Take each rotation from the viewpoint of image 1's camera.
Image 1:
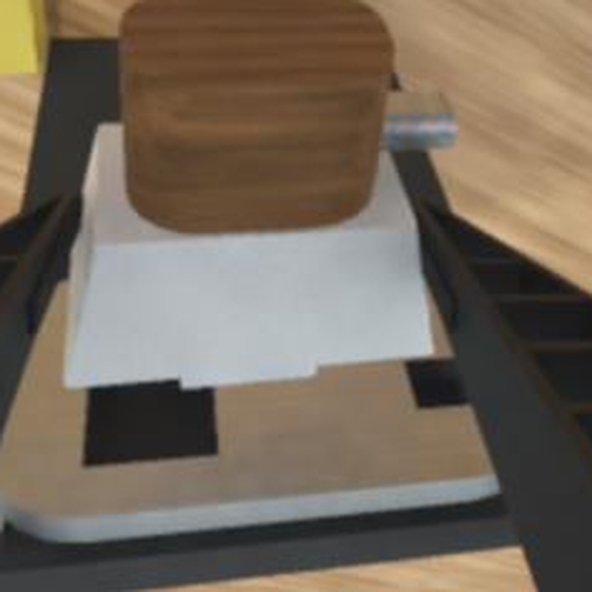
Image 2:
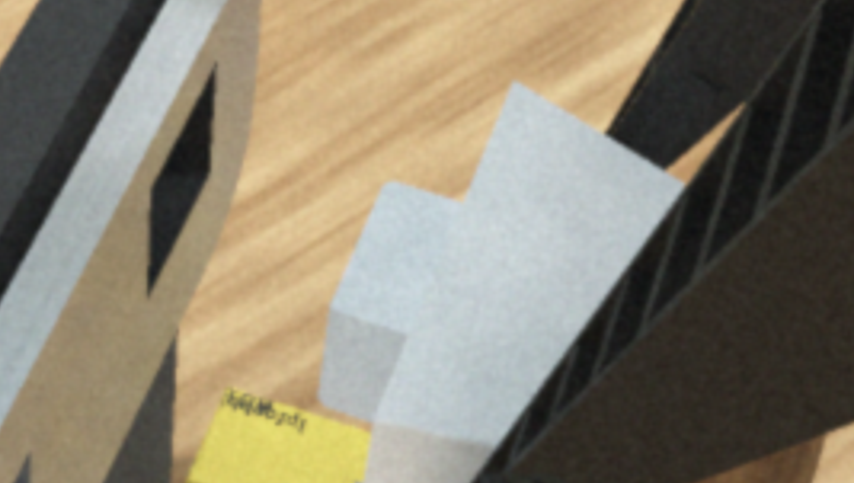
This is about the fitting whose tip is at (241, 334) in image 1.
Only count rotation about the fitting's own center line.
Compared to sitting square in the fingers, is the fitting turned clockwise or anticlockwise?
anticlockwise
